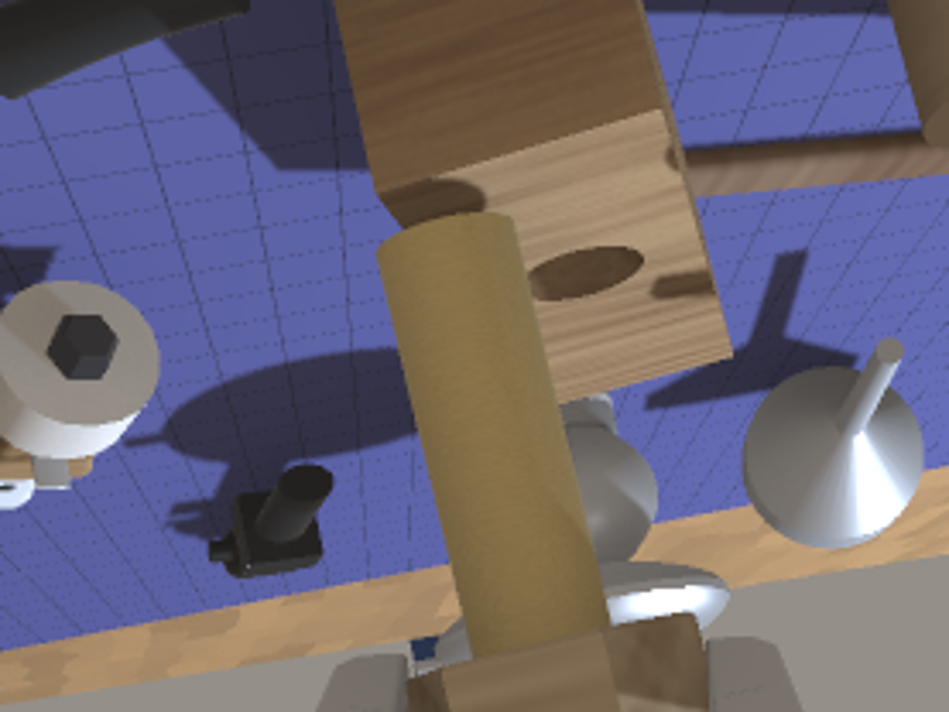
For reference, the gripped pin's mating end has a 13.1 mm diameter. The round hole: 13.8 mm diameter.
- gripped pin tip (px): (444, 238)
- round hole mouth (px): (580, 274)
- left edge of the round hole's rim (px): (517, 289)
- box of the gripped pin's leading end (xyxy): [376, 212, 513, 263]
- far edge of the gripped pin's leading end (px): (451, 257)
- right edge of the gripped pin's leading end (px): (513, 221)
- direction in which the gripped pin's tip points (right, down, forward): [-0.23, -0.97, 0.05]
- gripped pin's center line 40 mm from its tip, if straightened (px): (537, 656)
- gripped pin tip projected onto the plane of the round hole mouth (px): (438, 211)
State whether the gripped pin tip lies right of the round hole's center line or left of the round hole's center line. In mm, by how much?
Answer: left, 12.3 mm
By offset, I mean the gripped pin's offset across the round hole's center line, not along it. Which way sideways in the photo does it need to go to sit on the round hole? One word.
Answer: right
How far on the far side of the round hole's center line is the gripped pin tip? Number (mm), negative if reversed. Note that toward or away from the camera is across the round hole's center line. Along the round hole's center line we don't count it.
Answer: -24.2
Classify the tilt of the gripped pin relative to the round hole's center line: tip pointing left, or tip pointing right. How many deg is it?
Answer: left, 1 degree
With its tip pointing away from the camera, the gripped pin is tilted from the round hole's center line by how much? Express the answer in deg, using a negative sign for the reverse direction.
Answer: -7
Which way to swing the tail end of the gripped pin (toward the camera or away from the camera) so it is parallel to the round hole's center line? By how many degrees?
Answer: toward, 7 degrees
